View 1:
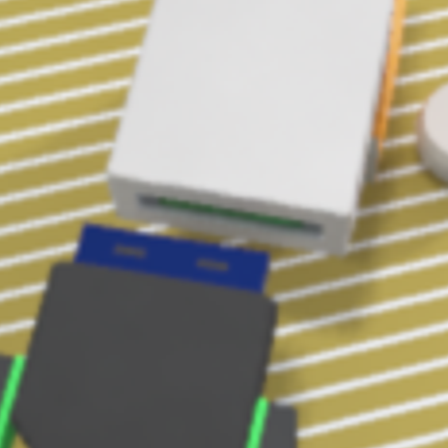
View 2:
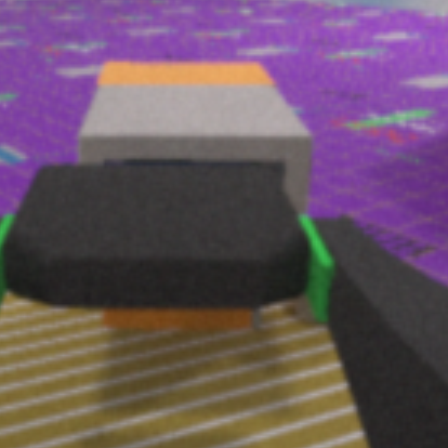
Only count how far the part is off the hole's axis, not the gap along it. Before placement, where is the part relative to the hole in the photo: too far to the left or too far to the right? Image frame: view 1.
It's too far to the left.
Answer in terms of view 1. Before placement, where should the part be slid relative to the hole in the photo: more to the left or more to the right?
It should be slid more to the right.
